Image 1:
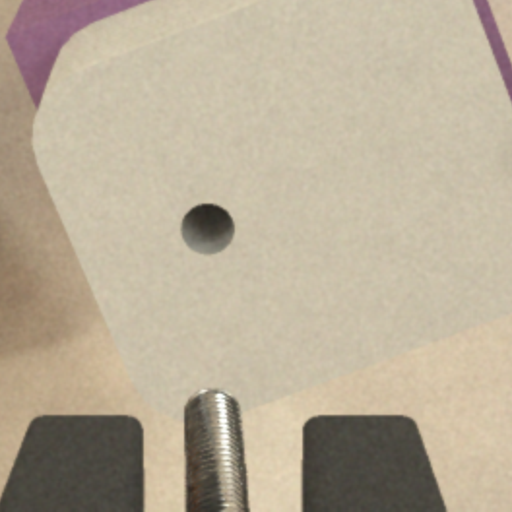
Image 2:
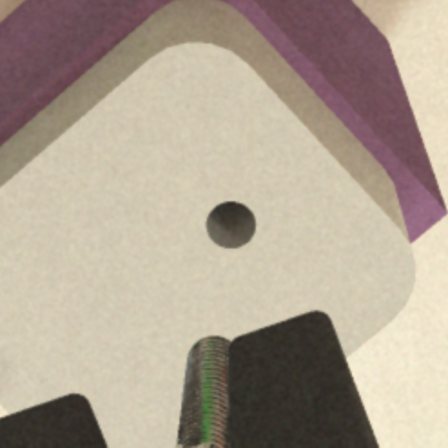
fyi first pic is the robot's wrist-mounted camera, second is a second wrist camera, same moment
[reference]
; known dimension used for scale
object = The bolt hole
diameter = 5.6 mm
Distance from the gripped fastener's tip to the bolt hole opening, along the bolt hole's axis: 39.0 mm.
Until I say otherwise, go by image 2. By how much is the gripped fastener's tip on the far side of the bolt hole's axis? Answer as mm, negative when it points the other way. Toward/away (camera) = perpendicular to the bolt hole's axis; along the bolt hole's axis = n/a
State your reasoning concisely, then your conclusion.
Image 2: tip at (214, 359), bolt hole at (231, 225)
Image 1: tip at (212, 412), bolt hole at (207, 229)
Let g be the gap along the axis, d the offset away from image 2's camera, and s the offset to the right in image 2
s ≈ -1.8 mm
In image 2 it looks 12.0 mm out along the axis: 0.35 g + 0.93 d + 0.01 s = 12.0
In image 1 it looks 15.3 mm out along the axis: 0.33 g - 0.9 d - 0.27 s = 15.3
Solving: g = 39.5 mm, d = -2.0 mm
Final answer: -2.0
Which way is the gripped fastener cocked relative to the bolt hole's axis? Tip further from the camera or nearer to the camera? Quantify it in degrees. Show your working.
Tip at (214, 359)
10 mm back along its center line: (209, 409)
If it were straight, that would be at (214, 410)
The difference has a component of 0.4 px nearer to the camera
At about 10.89 px/mm, that's 0.4 / 10.89 = 0.0 mm
Its back end leans asin(0.0 / 10) = 0° that way
Final answer: 0°
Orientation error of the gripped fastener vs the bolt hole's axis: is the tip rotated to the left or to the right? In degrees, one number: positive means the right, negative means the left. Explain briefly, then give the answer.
Tip at (214, 359)
10 mm back along its center line: (209, 409)
If it were straight, that would be at (214, 410)
The difference has a component of 4.6 px to the left
At about 11.75 px/mm, that's 4.6 / 11.75 = 0.4 mm
Its back end leans asin(0.4 / 10) = 2° that way, so its tip points to the right
Final answer: +2
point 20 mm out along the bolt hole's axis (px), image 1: (204, 301)
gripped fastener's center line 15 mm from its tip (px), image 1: (217, 499)
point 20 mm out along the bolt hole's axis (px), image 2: (232, 296)
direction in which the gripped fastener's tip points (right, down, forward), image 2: [0.04, -0.20, 0.98]
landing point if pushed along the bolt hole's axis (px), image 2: (214, 208)
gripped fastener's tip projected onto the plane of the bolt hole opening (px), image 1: (217, 252)
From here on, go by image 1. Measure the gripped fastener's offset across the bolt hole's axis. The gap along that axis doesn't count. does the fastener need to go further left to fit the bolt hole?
yes
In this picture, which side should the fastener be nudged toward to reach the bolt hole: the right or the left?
It should be nudged toward the left.
